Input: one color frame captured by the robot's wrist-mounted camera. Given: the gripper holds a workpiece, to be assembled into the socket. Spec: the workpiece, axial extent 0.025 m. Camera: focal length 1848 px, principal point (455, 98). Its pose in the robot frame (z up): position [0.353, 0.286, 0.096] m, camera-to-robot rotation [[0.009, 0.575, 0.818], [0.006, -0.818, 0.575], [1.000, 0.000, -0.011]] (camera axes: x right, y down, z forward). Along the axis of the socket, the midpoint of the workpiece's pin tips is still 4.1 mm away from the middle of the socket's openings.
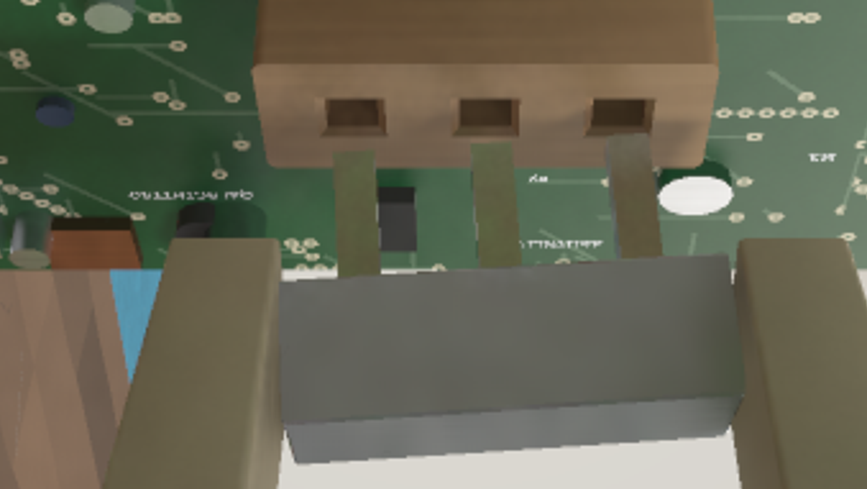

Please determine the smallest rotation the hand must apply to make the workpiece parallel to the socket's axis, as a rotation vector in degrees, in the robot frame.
[4, 0, -10]
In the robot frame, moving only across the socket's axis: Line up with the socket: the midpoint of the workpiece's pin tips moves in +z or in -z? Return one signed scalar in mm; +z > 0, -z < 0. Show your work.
Move right ≈ -0.5 mm, along [-0.01, 0.00, 1.00]
Move away from the camera ≈ 0.9 mm, along [1.00, 0.00, 0.01]
z: -0.5 × 1.0 + 0.9 × 0.01 = -0.5 mm
Answer: -0.5
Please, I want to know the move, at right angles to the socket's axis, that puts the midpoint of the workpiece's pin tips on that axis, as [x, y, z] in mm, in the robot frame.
[0.9, 0.0, -0.5]
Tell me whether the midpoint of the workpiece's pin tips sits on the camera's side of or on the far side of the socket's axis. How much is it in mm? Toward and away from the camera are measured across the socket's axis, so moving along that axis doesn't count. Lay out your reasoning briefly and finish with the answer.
Leading end at (490, 150), socket at (485, 117)
Gap along the axis ≈ 4.1 mm
Pushed straight in, it lands at (490, 112)
Its miss has a component of 5.7 px towards the camera
Scale that way ≈ 6.34 px/mm
Offset = 5.7 / 6.34 = 0.9 mm
Answer: camera's side, 0.9 mm
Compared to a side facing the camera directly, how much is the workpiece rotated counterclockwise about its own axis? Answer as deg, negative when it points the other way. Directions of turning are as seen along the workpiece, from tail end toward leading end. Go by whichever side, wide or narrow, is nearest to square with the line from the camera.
-3
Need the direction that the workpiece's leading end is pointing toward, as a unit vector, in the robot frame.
[-0.17, 0.98, -0.07]
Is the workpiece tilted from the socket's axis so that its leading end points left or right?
left
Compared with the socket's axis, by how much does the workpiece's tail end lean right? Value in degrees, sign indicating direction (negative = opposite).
4
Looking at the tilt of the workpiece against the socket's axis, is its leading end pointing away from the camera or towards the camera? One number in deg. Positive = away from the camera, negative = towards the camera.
-10
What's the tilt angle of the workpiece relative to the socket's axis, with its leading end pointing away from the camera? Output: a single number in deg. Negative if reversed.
-10
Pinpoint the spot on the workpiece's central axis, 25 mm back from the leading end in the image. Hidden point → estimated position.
(513, 428)
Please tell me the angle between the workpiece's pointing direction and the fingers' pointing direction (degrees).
29°
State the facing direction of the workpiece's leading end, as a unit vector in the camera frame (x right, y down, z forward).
[-0.07, -0.90, 0.43]
